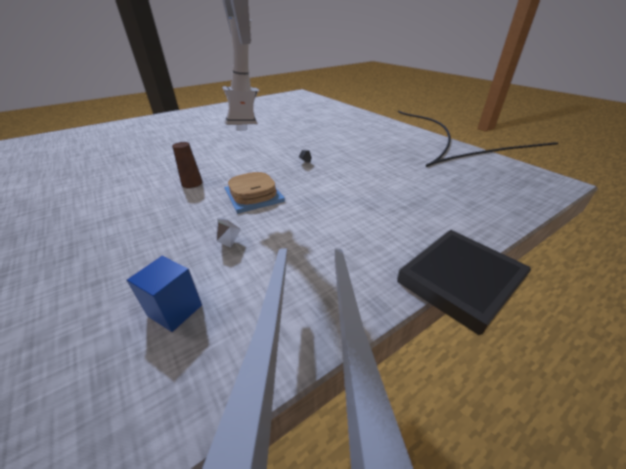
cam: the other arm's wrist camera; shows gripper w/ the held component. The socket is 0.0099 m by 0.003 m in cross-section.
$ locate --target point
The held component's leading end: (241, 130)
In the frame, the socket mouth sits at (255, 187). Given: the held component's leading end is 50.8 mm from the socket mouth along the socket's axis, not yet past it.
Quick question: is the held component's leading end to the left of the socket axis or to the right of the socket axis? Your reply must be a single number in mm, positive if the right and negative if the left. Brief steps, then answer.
Tip at (241, 130), socket at (255, 187)
Gap along the axis ≈ 50.8 mm
Pushed straight in, it lands at (251, 188)
Its miss has a component of 4.0 px to the left
Scale that way ≈ 1.14 px/mm
Offset = 4.0 / 1.14 = 3.5 mm
Answer: -3.5
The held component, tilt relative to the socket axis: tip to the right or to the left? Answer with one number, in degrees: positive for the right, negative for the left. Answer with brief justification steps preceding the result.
Tip at (241, 130)
50 mm back along its center line: (240, 58)
If it were straight, that would be at (228, 57)
The difference has a component of 12.1 px to the right
At about 1.46 px/mm, that's 12.1 / 1.46 = 8.3 mm
Its rear end leans asin(8.3 / 50) = 10° that way, so its tip points to the left
Answer: -10
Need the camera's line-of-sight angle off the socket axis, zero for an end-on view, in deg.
66 degrees
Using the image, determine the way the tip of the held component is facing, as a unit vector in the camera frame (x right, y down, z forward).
[-0.14, 0.77, 0.62]
